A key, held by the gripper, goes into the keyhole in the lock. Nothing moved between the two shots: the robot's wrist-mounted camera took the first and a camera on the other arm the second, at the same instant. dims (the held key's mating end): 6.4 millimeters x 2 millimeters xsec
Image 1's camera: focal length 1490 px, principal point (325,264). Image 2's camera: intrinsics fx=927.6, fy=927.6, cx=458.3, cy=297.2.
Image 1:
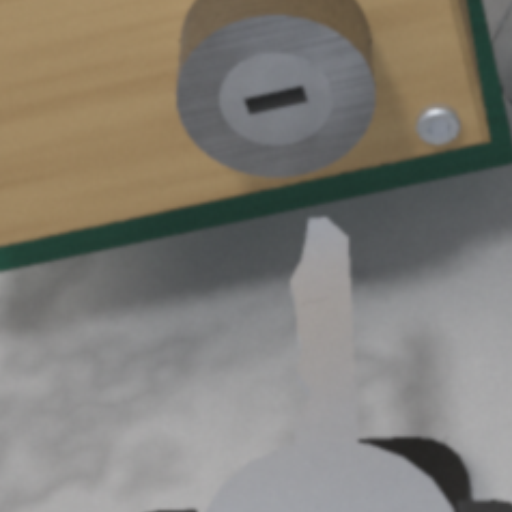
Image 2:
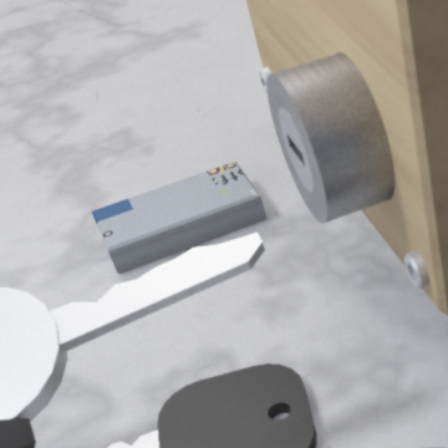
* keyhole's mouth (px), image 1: (276,100)
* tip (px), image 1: (318,224)
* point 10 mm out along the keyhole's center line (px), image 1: (275,157)
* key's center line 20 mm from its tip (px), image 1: (322,368)
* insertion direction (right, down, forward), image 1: [-0.02, -0.68, 0.74]
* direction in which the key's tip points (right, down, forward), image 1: [-0.03, -0.75, 0.67]
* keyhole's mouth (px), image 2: (296,150)
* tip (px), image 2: (261,241)
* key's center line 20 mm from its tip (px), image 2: (128,299)
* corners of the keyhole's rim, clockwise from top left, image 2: (286,132), (302,154), (306,168), (290,146)
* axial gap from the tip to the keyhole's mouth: 8.5 mm
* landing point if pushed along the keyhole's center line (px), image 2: (315,221)
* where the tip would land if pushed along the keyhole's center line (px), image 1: (316,175)
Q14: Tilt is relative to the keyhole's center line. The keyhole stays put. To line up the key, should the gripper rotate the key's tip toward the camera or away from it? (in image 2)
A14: Rotate the tip 4° away from the camera.
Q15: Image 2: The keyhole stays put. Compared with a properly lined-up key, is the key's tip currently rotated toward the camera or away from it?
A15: The tip is rotated 4° toward the camera.
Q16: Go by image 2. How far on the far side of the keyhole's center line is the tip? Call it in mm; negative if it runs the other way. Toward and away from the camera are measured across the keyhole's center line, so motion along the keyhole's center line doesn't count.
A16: 4.9
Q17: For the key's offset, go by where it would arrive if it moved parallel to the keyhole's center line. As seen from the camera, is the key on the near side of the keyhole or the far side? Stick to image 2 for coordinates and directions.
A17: far
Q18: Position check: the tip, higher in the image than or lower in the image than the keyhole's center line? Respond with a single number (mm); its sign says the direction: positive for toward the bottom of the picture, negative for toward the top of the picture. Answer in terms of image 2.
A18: 10.4
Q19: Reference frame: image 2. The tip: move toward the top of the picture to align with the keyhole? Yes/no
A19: yes
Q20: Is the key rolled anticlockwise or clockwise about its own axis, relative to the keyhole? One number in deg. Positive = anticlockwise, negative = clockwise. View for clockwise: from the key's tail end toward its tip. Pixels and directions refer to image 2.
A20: -13
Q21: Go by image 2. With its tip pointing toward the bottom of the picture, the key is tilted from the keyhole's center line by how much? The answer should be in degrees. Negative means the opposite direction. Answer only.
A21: -4
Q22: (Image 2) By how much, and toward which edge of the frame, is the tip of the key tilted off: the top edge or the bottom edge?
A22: 4° toward the top edge
